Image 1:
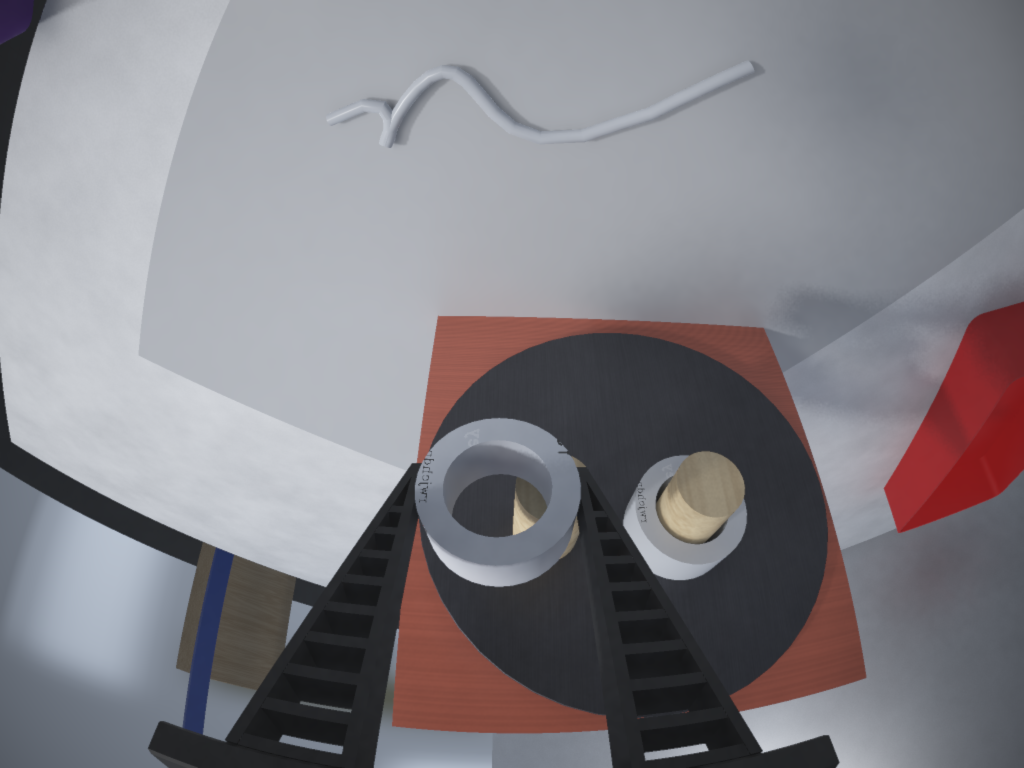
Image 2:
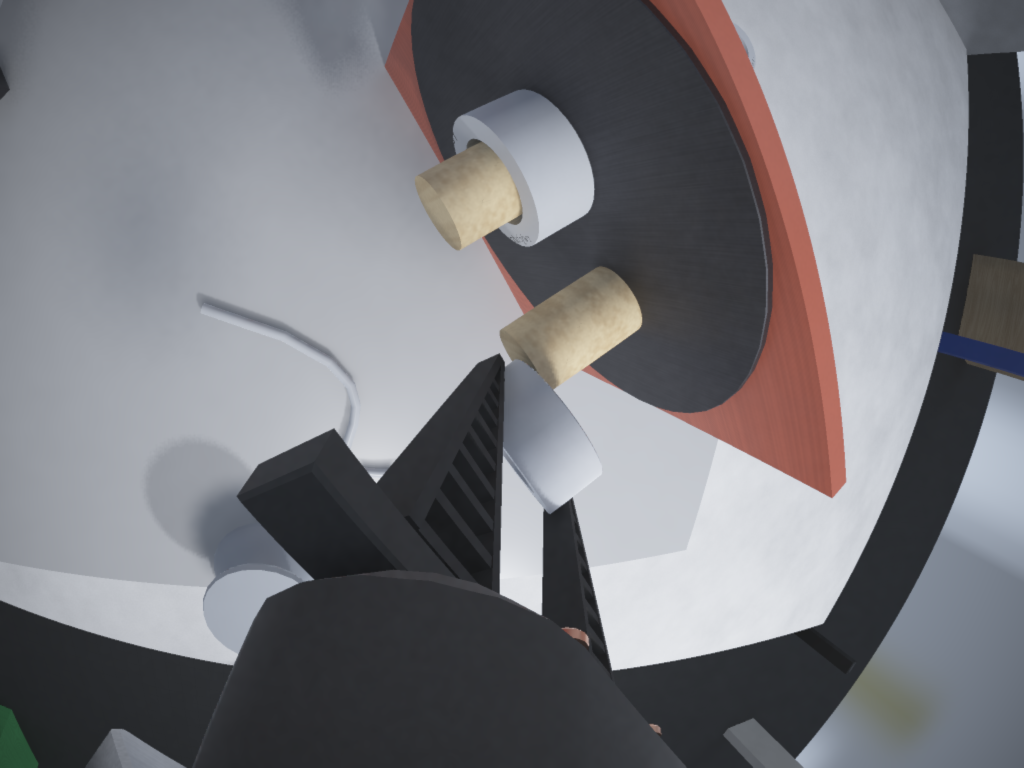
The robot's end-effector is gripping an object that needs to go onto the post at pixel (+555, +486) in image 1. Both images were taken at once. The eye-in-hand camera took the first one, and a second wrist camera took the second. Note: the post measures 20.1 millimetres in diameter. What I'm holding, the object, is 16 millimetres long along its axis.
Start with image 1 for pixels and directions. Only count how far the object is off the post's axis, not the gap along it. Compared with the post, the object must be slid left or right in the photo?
Right

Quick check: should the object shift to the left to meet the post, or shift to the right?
It should shift to the right.

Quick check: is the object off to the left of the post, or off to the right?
It's off to the left.

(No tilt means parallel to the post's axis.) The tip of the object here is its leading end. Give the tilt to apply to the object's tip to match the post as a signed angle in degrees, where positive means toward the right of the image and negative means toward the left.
-2°

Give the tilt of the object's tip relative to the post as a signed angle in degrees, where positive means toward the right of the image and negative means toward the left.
+2°

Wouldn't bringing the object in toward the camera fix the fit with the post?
No

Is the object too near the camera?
Yes
